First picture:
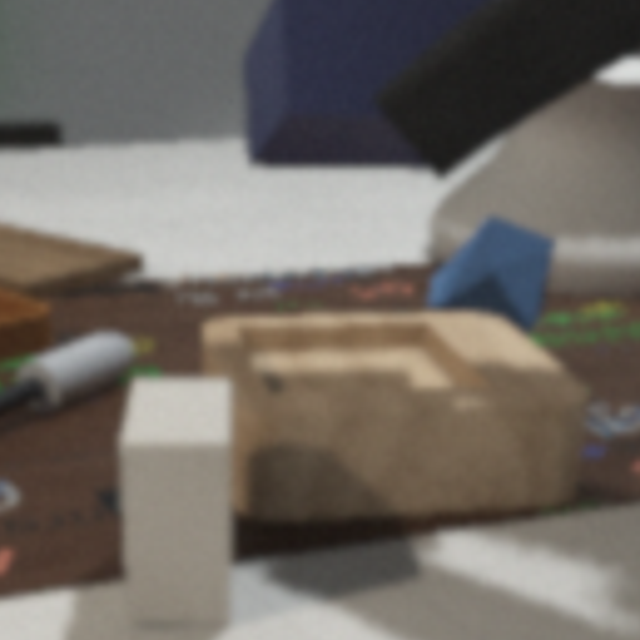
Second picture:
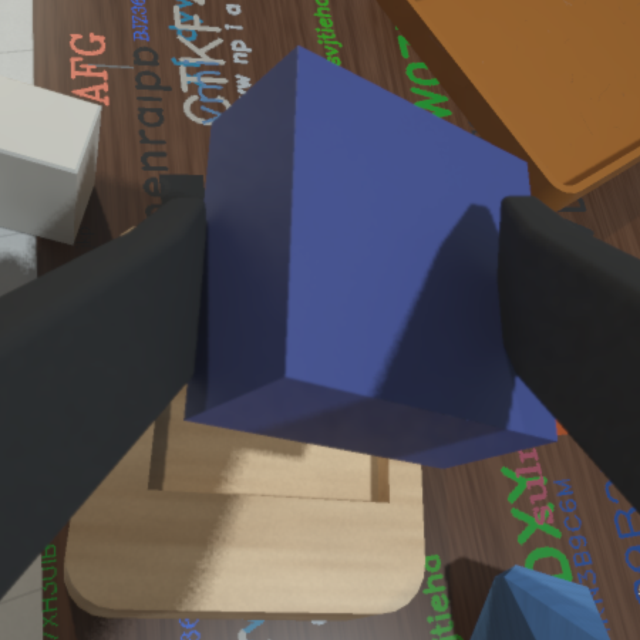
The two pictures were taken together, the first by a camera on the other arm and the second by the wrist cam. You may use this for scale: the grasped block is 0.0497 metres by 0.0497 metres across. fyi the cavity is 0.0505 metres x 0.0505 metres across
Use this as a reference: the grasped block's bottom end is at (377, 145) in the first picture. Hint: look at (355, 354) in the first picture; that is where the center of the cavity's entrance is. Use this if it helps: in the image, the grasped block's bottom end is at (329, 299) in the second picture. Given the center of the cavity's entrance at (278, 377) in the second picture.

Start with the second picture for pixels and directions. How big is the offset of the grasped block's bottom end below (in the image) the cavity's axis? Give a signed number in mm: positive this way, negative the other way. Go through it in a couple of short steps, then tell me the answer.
Lower end at (329, 299), cavity at (278, 377)
Gap along the axis ≈ 47.9 mm
Pushed straight in, it lands at (266, 384)
Its miss has a component of 8.0 px down in the image
Scale that way ≈ 4.43 px/mm
Offset = 8.0 / 4.43 = 1.8 mm
Answer: 1.8
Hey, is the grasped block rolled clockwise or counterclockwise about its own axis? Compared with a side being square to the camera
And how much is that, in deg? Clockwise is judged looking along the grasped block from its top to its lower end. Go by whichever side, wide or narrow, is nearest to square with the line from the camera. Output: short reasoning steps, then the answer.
Across its lower end, its midline runs from (327, 447) to (331, 173)
Square to the camera, that would run from (396, 432) to (262, 168)
So it's rolled about 36° clockwise
Answer: clockwise, 36°
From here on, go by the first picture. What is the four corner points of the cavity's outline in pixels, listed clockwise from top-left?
(234, 326), (426, 321), (491, 385), (269, 393)
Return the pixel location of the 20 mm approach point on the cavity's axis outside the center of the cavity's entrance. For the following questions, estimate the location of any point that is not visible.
(359, 270)
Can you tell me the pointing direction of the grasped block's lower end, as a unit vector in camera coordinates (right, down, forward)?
[0.03, 0.99, 0.13]
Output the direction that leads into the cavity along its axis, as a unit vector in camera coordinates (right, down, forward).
[-0.04, 0.88, 0.46]
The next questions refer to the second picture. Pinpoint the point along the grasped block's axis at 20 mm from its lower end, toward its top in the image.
(409, 258)
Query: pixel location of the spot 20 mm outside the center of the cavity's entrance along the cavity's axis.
(301, 346)
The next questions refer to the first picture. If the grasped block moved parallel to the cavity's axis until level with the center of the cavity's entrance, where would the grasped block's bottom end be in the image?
(365, 357)
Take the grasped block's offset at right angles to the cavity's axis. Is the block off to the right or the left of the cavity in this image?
The right
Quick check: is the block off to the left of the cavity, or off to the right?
It's off to the right.
